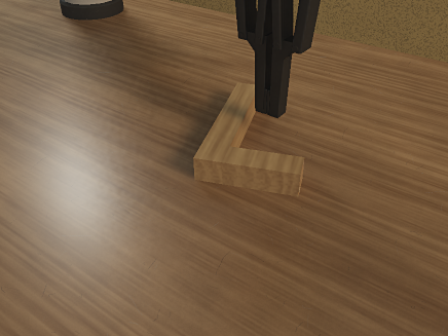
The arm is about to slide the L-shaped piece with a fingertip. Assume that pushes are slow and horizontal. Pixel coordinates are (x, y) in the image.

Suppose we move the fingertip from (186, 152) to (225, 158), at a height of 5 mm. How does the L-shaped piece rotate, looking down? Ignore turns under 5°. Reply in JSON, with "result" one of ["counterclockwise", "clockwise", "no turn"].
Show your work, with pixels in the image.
In the image, it goes mostly right.
The center of mass is at (239, 139). Projected to the push's height, it's at (239, 144).
The push's line passes below the center of mass.
Pushing right, below the center of mass, turns it counterclockwise.
Answer: {"result": "counterclockwise"}
